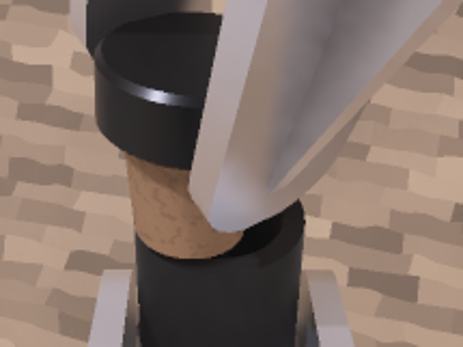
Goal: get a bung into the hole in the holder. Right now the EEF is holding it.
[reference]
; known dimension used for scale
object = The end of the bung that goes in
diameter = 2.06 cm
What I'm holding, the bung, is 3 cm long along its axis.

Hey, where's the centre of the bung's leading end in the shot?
[189, 222]
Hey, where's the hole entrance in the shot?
[219, 213]
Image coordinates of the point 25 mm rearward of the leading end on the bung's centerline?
[196, 80]
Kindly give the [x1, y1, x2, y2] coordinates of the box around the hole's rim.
[155, 175, 283, 257]
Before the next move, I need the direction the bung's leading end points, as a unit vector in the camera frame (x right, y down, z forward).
[-0.05, 0.88, 0.48]
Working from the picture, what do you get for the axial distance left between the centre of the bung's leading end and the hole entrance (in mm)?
2.0 mm
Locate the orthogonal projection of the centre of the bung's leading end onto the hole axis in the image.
[219, 203]
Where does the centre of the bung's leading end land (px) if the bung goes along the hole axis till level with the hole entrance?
[189, 232]
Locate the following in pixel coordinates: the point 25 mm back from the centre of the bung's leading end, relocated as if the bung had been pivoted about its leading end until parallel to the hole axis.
[188, 84]
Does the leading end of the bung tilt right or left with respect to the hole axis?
Left
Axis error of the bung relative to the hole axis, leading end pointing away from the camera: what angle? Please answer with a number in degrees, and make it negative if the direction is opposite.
-2
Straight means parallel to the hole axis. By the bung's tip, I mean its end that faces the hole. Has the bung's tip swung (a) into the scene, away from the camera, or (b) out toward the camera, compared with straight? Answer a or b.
b
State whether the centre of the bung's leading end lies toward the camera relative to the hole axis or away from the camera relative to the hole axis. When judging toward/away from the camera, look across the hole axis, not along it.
Toward
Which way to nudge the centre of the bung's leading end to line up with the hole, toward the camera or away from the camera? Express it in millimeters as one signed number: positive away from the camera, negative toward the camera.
+4.6
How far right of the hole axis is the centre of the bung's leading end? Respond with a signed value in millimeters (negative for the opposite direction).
-4.8
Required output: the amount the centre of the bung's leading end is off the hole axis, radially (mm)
6.6 mm
